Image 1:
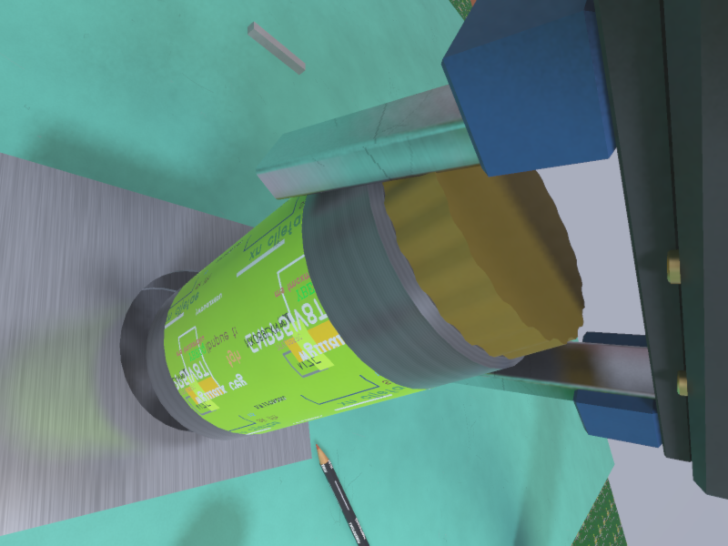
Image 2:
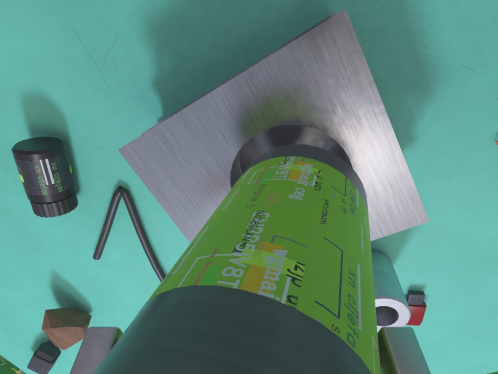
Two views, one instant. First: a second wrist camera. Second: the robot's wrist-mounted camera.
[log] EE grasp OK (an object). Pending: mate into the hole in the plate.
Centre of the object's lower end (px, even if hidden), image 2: [299, 203]
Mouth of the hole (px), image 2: [290, 185]
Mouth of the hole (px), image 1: [203, 347]

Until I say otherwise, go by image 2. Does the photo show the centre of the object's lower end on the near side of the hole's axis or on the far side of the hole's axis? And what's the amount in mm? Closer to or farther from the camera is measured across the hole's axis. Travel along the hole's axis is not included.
Far side, 4 mm

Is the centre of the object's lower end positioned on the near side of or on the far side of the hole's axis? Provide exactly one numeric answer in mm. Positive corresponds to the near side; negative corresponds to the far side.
-4
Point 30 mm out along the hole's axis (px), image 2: [288, 215]
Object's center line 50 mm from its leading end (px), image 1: [304, 316]
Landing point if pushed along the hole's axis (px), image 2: [299, 191]
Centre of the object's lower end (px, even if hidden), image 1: [228, 355]
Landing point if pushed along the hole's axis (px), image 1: [210, 361]
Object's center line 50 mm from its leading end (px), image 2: [279, 269]
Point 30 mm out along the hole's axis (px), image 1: [250, 331]
